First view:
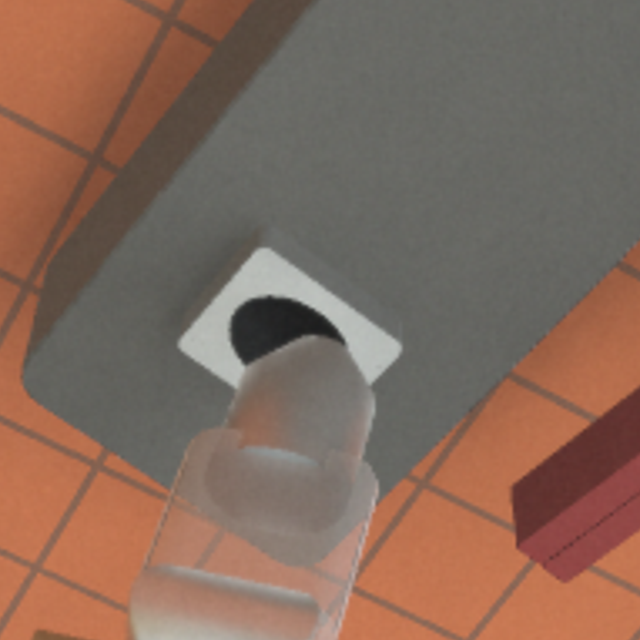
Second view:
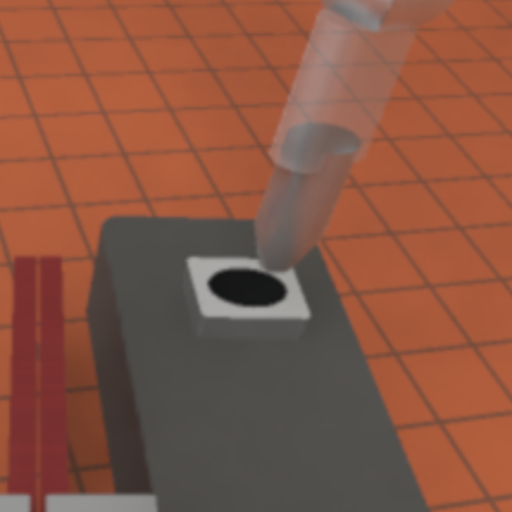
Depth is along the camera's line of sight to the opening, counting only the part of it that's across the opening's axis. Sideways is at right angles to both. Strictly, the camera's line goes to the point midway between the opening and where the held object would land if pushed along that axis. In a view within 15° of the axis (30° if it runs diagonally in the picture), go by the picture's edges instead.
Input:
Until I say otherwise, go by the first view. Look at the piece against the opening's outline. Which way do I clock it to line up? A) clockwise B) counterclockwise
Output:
A

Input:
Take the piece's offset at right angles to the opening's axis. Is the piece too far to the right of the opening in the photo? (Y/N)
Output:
Y

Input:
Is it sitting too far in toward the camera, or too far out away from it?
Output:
Too far in toward the camera

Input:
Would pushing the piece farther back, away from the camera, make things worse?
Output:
No

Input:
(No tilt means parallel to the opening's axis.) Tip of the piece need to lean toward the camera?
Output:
No

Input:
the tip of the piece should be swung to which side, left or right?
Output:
left

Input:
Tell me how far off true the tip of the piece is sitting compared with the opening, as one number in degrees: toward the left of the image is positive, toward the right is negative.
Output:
-9°
